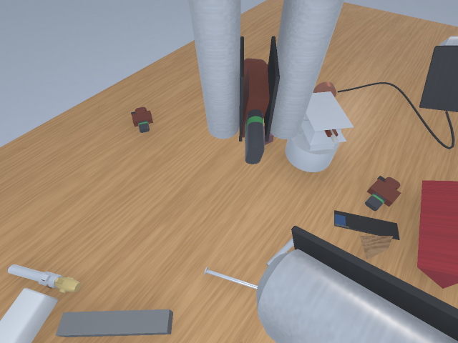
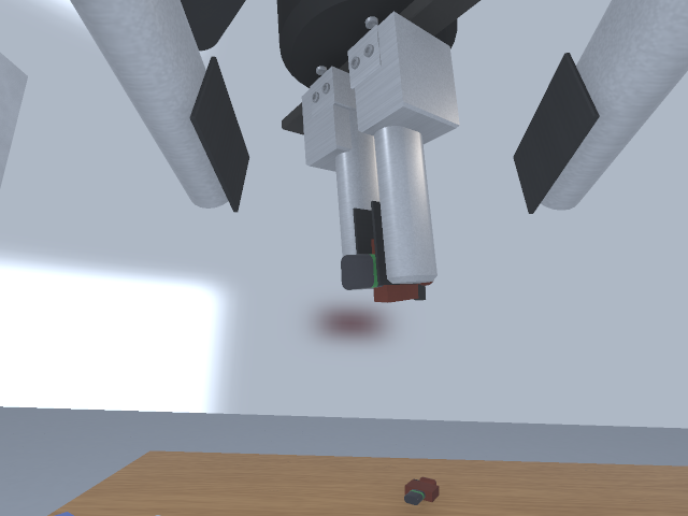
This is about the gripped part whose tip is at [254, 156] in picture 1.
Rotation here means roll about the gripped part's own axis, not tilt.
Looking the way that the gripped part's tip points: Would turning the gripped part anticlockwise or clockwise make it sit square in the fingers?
clockwise
